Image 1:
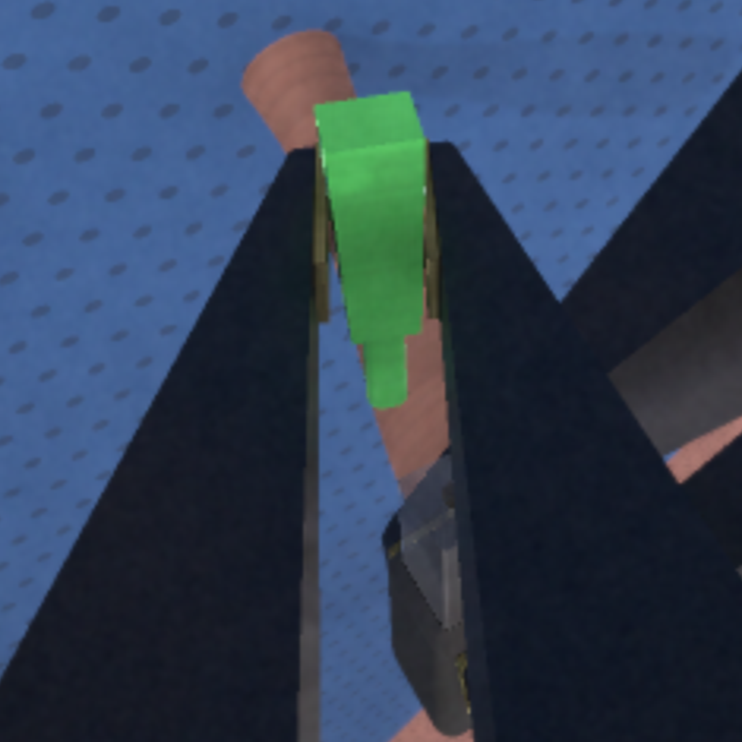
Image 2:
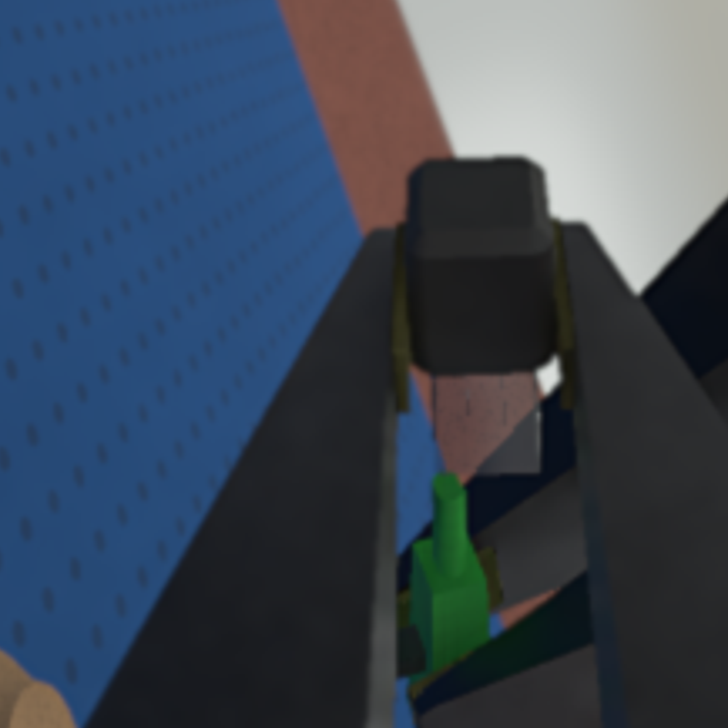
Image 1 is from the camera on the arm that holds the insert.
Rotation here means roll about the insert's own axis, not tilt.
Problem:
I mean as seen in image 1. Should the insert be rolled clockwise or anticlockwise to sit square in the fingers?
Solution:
Clockwise

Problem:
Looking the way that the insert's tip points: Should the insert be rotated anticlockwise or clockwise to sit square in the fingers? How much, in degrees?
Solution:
Clockwise, 8.3°
